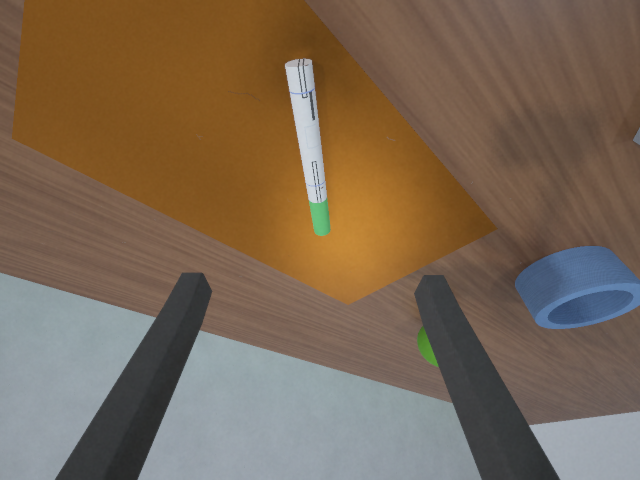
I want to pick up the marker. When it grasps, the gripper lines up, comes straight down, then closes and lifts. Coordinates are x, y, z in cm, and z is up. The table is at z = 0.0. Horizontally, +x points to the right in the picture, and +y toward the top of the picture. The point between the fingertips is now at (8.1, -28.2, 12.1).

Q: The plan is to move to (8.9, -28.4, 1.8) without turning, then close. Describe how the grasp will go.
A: The fingers miss it, and close on air.
